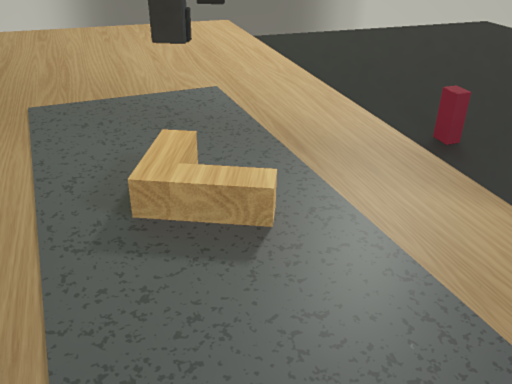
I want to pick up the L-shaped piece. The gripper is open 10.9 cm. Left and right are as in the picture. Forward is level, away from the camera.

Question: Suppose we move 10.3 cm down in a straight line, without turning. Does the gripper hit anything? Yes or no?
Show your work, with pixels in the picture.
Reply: Path of the gripper's tip: (194, 18) to (201, 170)
Height above the table: 13.8 cm to 3.5 cm
Nothing is in the way.
Answer: No
